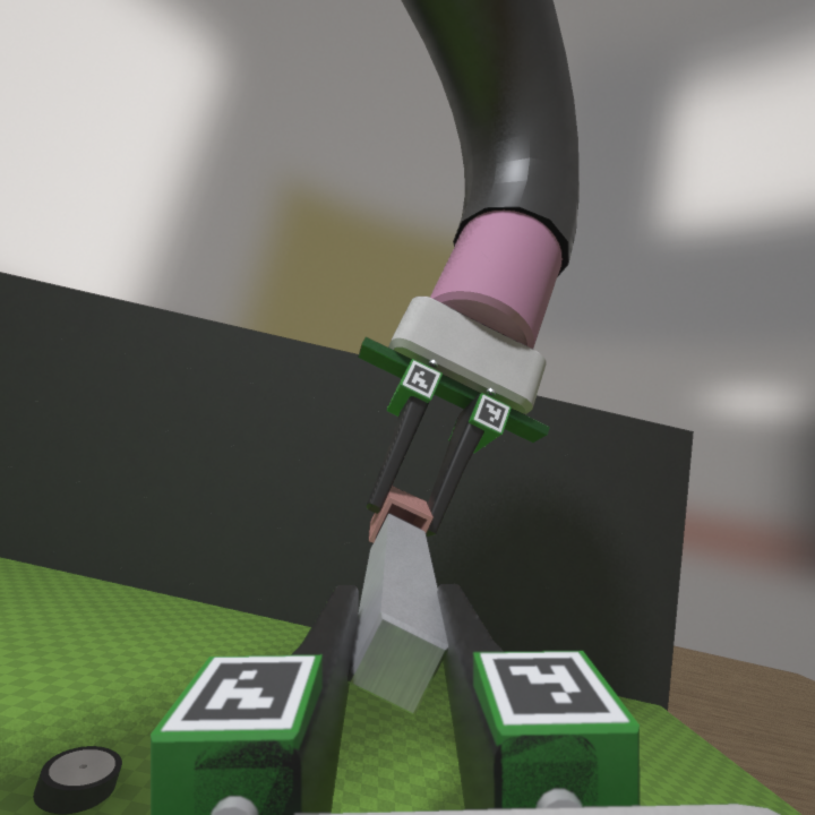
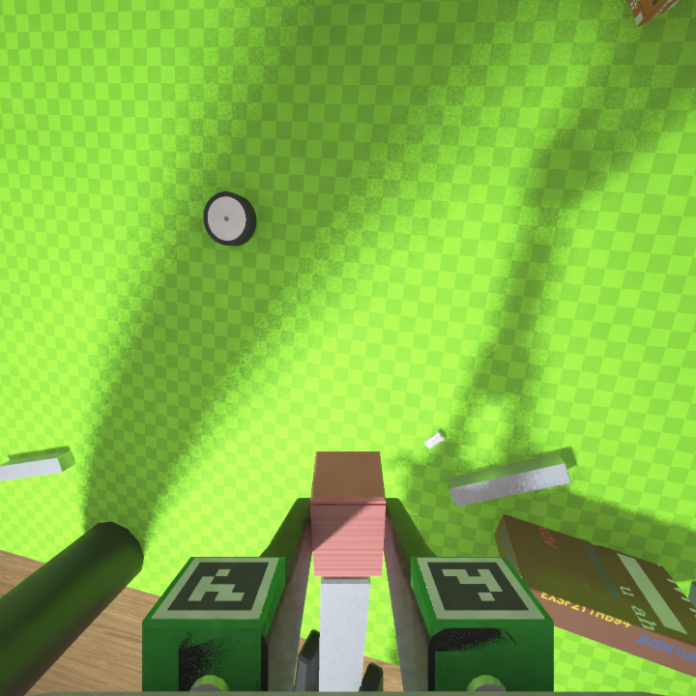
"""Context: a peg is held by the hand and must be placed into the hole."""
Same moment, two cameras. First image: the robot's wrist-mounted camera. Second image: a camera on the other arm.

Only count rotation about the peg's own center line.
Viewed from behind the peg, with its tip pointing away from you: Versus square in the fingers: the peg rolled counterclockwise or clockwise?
clockwise
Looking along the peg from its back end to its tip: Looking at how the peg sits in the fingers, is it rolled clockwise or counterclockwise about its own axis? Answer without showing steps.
clockwise
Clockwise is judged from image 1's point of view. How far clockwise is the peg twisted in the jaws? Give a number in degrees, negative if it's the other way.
27
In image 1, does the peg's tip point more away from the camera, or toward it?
away
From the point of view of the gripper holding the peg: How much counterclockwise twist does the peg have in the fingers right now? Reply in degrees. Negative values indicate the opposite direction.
-27
